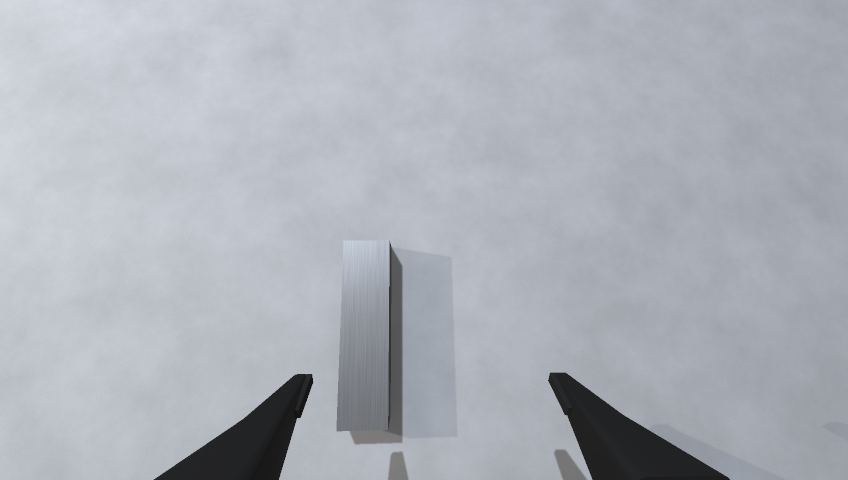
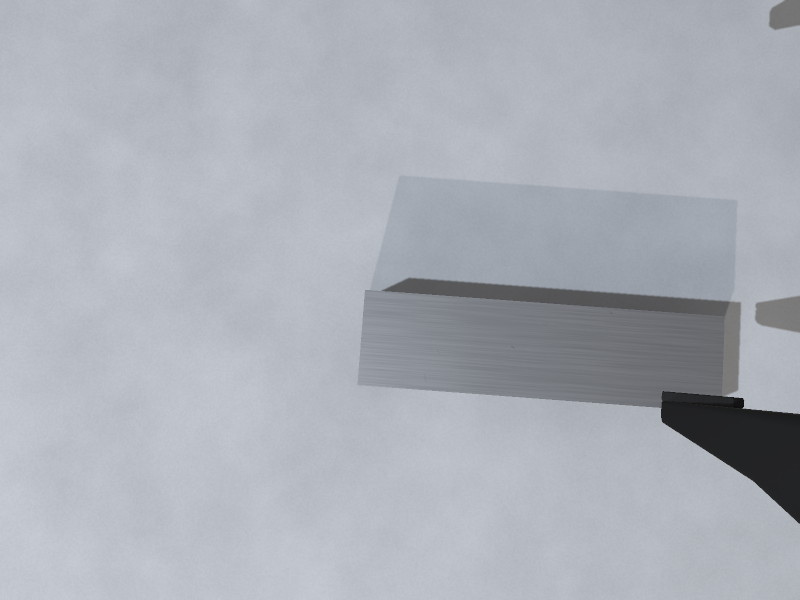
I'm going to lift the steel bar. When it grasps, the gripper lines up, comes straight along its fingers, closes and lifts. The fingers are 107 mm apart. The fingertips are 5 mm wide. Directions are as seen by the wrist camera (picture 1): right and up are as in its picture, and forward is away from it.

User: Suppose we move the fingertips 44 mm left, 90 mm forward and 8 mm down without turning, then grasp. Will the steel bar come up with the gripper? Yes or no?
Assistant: Yes

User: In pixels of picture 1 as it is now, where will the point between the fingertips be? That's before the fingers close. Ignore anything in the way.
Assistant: [369, 336]

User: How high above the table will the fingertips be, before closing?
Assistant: 19 mm
